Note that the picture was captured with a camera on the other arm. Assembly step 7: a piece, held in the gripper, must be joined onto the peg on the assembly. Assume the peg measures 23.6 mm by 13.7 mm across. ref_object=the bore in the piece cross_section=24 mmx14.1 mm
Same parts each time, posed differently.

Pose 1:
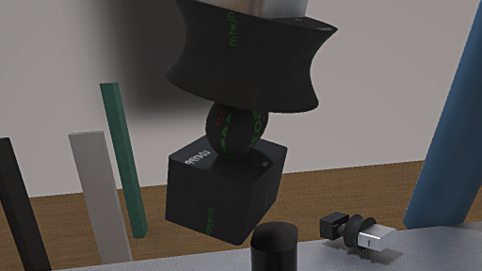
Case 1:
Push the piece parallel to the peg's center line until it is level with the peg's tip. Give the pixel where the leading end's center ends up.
[226, 228]

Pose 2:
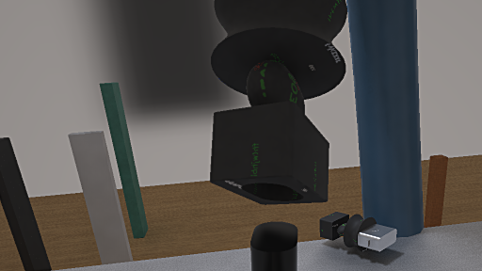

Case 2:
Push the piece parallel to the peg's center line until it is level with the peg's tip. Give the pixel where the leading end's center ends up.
[274, 235]

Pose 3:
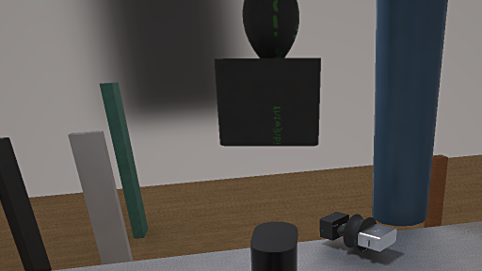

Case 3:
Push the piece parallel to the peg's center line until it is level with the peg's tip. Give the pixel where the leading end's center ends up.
[274, 235]

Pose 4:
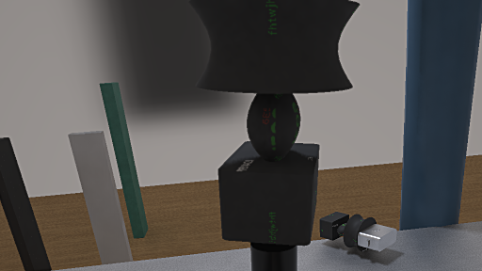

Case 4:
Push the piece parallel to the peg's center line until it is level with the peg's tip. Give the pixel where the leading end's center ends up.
[274, 235]

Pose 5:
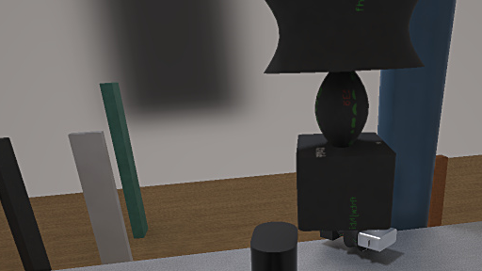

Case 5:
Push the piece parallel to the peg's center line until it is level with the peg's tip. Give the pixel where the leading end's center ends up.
[337, 237]

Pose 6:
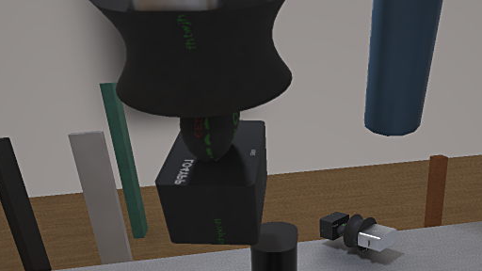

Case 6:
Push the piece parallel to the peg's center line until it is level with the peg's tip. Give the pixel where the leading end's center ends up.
[225, 236]

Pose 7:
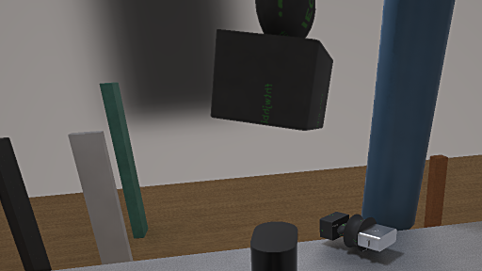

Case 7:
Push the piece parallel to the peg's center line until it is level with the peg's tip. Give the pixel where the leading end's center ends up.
[274, 235]

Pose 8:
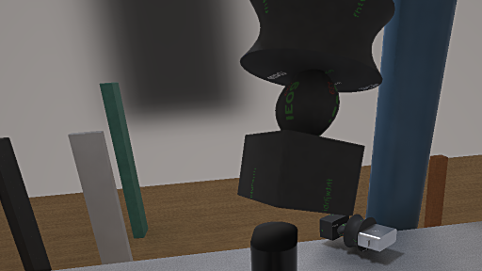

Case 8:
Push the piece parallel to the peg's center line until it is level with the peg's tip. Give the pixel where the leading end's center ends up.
[290, 234]
